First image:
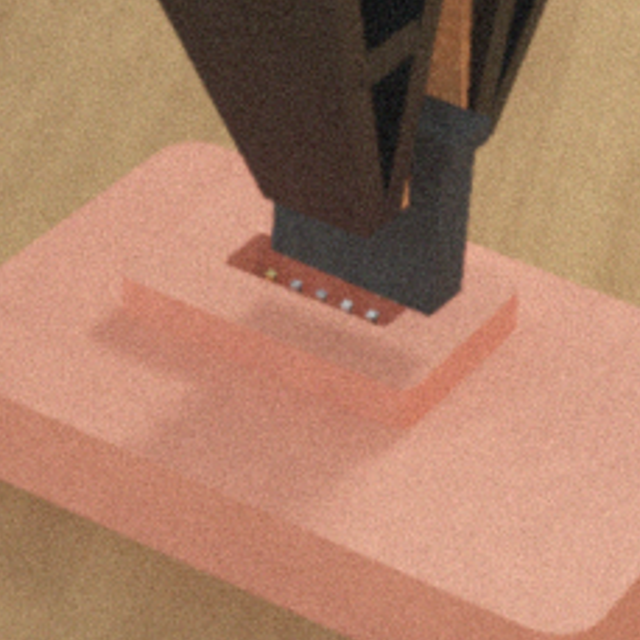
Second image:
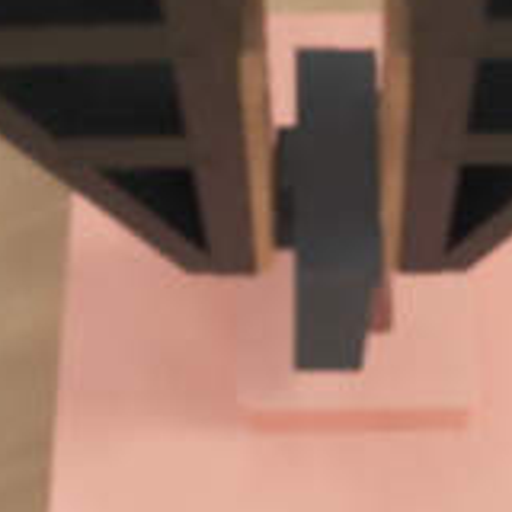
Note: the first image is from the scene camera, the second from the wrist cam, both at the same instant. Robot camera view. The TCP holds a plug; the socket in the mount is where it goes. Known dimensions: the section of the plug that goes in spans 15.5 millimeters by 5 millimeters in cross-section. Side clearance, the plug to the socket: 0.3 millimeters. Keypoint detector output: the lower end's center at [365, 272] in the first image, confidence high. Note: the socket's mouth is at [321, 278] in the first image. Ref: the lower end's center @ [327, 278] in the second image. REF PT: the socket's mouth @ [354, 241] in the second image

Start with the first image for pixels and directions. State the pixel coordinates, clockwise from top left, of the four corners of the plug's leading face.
[267, 251], [303, 225], [464, 292], [430, 320]

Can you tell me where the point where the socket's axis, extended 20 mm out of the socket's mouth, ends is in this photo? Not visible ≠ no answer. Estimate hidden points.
[324, 69]

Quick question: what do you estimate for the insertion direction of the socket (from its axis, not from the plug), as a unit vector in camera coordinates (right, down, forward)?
[-0.08, 0.84, 0.54]

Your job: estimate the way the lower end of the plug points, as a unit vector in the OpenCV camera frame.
[-0.12, 0.85, 0.51]

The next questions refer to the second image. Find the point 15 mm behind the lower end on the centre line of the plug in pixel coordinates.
[337, 163]

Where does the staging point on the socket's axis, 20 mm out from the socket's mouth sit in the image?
[356, 82]

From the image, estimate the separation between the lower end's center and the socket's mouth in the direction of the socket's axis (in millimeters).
4.2 mm

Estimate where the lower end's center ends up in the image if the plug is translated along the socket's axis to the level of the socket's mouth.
[327, 306]

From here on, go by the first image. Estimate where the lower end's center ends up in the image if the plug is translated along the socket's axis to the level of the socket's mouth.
[364, 314]

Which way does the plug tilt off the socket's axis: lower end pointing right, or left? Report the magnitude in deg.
Left, 2°

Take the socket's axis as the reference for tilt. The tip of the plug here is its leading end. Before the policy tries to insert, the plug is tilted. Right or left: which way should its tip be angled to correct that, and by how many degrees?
Right, 2 degrees

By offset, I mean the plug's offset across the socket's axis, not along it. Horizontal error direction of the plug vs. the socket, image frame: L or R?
R

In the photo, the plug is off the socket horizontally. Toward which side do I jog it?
The left side

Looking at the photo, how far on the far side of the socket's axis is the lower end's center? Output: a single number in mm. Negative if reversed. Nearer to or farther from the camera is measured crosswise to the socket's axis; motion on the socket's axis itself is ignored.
-4.9

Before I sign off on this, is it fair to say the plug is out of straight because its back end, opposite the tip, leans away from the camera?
Yes

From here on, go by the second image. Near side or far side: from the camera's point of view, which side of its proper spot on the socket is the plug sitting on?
Near side
